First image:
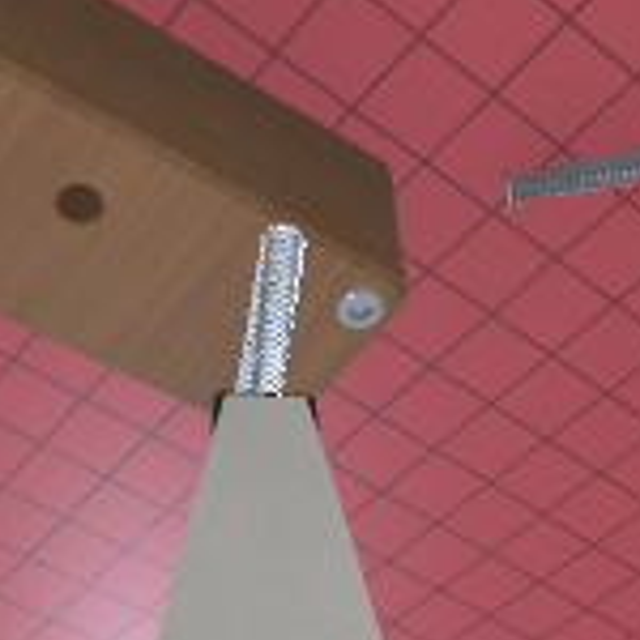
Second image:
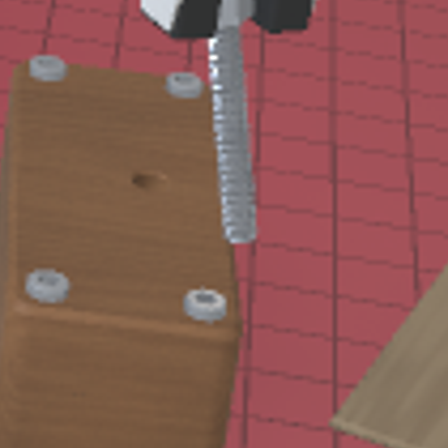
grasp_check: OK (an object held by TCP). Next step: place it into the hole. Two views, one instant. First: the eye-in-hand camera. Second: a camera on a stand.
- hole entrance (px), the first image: [79, 205]
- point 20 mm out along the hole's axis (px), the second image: [168, 59]
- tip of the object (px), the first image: [284, 236]
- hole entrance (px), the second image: [151, 180]
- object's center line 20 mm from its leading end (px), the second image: [229, 107]
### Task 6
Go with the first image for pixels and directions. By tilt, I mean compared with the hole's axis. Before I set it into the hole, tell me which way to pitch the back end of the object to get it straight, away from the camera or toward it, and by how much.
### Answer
Toward the camera by 10°
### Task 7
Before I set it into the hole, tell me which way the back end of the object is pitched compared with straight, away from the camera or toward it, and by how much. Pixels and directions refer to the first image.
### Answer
Away from the camera by 10°
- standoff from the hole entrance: 3.9 mm
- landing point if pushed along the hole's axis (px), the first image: [283, 217]
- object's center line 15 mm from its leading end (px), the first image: [268, 333]
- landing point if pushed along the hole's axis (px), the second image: [237, 260]
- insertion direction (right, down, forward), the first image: [0.00, -0.71, 0.70]
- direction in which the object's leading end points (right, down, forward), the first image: [0.13, -0.81, 0.57]
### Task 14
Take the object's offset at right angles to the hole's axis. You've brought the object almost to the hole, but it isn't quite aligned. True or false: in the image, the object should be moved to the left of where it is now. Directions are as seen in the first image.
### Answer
True
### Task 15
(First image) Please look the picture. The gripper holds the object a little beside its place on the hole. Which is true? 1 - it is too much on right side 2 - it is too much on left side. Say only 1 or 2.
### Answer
1
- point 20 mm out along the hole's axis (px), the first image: [62, 311]
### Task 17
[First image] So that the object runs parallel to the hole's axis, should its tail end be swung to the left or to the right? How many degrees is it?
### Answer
right, 7°
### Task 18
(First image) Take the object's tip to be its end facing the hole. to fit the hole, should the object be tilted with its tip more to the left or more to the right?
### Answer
left
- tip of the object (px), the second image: [240, 235]
